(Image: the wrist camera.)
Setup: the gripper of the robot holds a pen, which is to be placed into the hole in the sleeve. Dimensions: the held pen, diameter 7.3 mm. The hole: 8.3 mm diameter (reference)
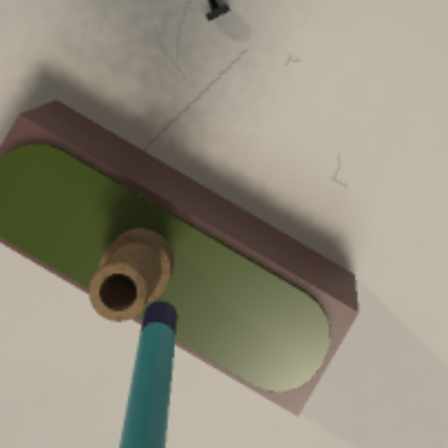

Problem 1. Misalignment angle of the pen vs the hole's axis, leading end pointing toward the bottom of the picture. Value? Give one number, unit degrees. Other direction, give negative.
-9
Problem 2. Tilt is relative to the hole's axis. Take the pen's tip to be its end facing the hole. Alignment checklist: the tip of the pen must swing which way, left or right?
right
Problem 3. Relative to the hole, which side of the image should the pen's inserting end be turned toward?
Right
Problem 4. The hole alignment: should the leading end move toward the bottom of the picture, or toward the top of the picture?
Up
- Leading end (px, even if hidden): x=160, y=314
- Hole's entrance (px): x=118, y=292
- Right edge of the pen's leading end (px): x=172, y=314
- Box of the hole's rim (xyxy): [99, 273, 137, 311]
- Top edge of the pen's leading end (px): x=160, y=303
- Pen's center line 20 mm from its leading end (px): x=154, y=360
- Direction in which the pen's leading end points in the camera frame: [-0.08, -0.16, 0.98]
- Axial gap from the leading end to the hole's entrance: 2.2 mm
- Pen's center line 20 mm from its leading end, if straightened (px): x=145, y=344
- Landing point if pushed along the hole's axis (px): x=162, y=311
